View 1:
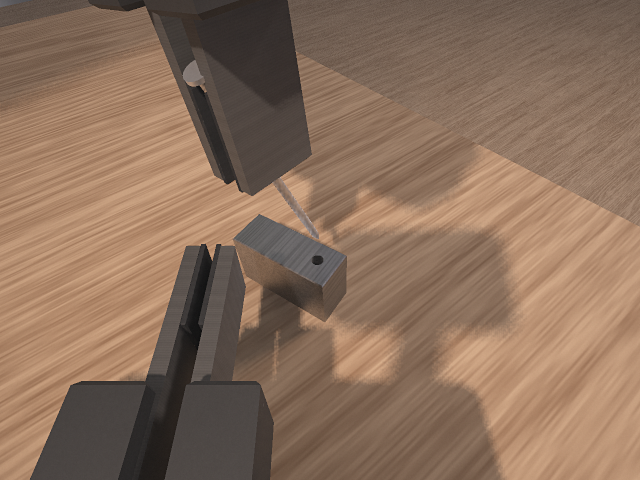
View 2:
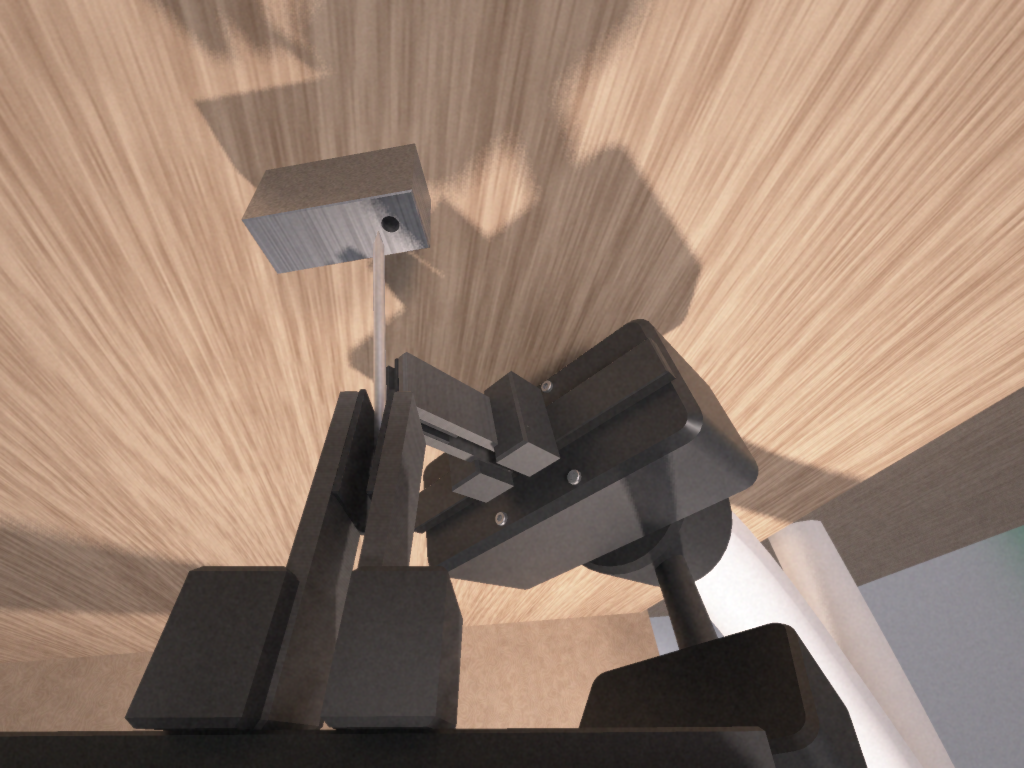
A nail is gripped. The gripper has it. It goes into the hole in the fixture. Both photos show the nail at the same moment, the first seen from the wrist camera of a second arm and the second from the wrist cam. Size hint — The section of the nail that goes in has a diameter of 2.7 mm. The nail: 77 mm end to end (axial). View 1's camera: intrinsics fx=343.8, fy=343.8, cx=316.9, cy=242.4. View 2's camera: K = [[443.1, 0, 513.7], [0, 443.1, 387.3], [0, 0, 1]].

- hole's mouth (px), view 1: (317, 260)
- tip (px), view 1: (318, 238)
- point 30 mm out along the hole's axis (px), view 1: (312, 204)
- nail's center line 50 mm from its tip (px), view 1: (261, 159)
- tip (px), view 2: (378, 231)
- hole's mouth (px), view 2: (390, 224)
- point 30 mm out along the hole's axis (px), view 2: (382, 295)
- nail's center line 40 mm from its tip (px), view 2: (379, 379)
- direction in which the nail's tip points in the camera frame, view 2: [-0.10, -0.95, 0.30]
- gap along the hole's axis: 8.6 mm
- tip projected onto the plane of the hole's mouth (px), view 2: (381, 213)
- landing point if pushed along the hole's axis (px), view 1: (319, 252)

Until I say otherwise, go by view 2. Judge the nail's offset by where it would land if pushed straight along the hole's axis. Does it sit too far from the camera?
No.

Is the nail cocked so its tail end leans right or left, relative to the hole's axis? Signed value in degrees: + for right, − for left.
6

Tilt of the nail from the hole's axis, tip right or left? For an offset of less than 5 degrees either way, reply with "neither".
left

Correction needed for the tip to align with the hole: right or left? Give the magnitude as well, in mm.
right, 2.7 mm

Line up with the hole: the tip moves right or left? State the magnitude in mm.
right, 2.7 mm

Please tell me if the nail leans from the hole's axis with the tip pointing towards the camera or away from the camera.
towards

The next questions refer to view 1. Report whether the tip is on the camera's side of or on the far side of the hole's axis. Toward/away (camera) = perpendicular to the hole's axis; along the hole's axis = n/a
far side

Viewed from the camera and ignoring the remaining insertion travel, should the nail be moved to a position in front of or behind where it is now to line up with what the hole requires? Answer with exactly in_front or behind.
in_front

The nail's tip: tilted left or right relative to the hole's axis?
right

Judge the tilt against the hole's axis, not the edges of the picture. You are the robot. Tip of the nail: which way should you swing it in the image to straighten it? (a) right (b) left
b

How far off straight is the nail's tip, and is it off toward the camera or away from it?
15°, away from the camera

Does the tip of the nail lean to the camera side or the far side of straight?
It leans to the far side, by 15°.
